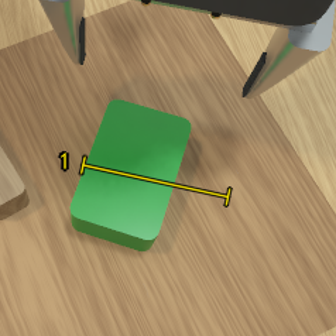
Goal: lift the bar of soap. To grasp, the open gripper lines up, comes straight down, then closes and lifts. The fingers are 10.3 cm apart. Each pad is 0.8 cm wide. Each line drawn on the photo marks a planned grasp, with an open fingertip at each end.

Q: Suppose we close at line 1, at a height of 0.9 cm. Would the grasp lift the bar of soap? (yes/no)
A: yes
